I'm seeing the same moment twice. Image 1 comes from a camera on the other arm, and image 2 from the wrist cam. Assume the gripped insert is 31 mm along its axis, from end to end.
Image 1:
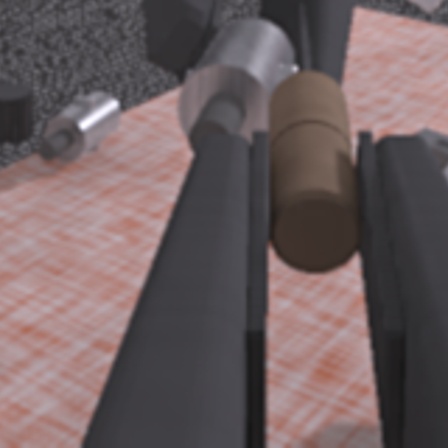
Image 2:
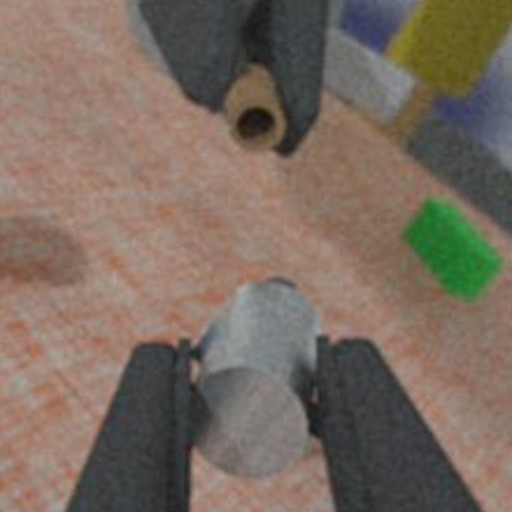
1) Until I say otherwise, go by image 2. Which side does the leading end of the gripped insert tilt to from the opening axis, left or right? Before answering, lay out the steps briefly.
Leading end at (278, 295)
30 mm back along its center line: (246, 419)
If it were straight, that would be at (298, 422)
The difference has a component of 50.9 px left
At about 9.07 px/mm, that's 50.9 / 9.07 = 5.6 mm
Its back end leans asin(5.6 / 30) = 11° that way, so its leading end points right
So: right

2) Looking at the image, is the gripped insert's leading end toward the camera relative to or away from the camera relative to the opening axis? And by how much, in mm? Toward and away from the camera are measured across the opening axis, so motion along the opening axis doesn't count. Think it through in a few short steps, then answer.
Image 2: leading end at (278, 295), opening at (256, 125)
Image 1: leading end at (209, 141), opening at (307, 107)
Let g be the gap along the axis, d the offset away from image 2's camera, and s the offset to the right in image 2
s ≈ -0.8 mm
In image 2 it looks 23.9 mm out along the axis: 0.29 g + 0.96 d + 0.01 s = 23.9
In image 1 it looks -3.5 mm out along the axis: 0.47 g - 0.62 d + 0.63 s = -3.5
Solving: g = 18.9 mm, d = 19.2 mm
So: away, 19.2 mm
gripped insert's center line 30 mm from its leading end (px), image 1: (250, 62)
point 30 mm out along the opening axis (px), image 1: (301, 1)
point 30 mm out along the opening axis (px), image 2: (268, 195)
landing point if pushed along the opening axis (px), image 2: (270, 240)
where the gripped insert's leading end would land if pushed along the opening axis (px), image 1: (200, 227)

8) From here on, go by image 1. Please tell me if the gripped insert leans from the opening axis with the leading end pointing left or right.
left

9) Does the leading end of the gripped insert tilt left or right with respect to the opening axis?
left
